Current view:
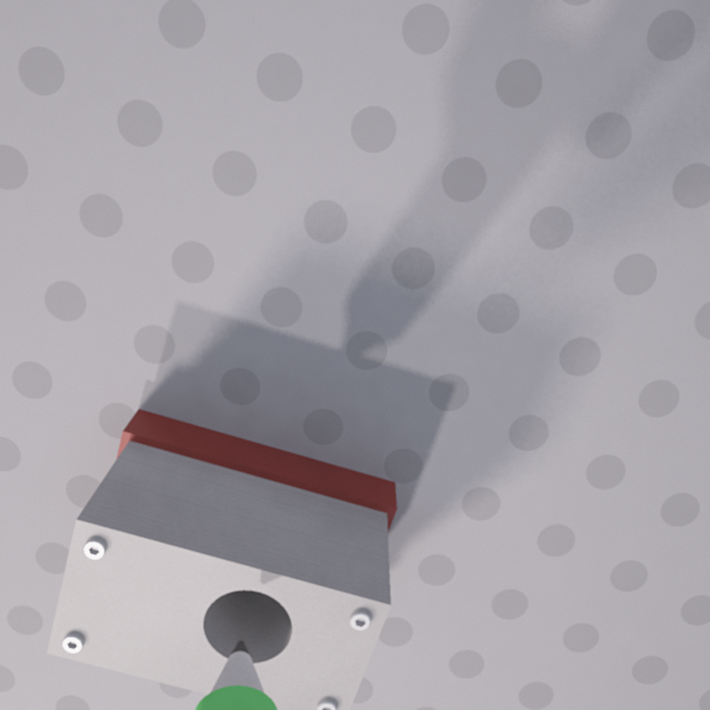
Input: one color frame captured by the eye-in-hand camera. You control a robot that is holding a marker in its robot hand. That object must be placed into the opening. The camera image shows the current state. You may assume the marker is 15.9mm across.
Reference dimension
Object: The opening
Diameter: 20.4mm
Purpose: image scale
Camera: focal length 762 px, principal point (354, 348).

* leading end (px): (240, 643)
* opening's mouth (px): (247, 627)
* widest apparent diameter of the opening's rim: 90 px
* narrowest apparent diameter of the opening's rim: 73 px
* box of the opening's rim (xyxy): [203, 590, 292, 663]
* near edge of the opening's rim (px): (255, 591)
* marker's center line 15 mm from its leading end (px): (237, 698)
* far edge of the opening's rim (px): (239, 662)
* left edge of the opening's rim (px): (203, 618)
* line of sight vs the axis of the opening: 40.1°
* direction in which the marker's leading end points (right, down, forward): [-0.09, -0.34, 0.94]
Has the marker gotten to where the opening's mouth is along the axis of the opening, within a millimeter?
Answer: no
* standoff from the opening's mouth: 12 mm
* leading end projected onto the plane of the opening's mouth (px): (249, 607)
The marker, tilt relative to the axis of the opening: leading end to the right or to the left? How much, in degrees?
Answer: left, 6.3°
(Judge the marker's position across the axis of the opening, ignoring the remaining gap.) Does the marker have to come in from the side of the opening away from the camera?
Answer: No
